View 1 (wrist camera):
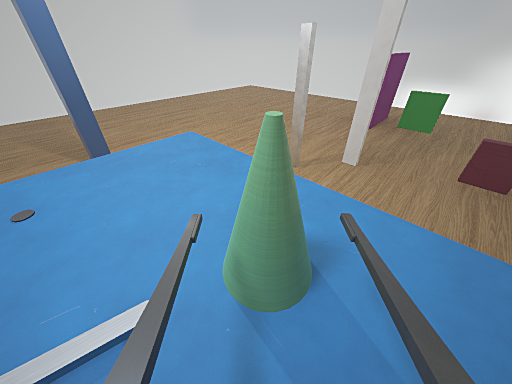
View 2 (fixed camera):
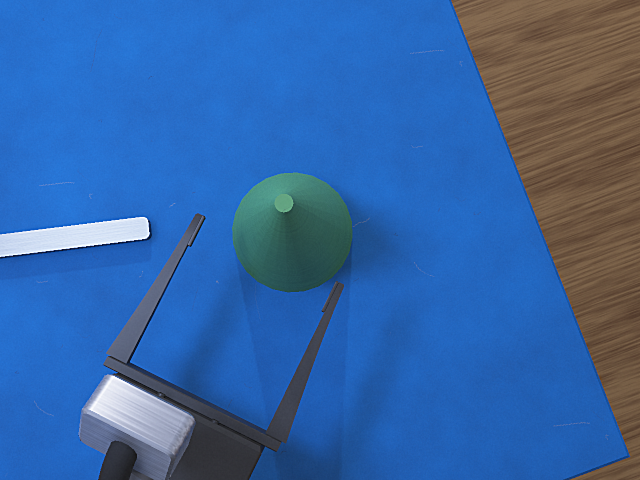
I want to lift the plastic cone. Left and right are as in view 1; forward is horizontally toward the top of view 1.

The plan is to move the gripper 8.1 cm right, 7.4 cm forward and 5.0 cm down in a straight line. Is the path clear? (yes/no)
no
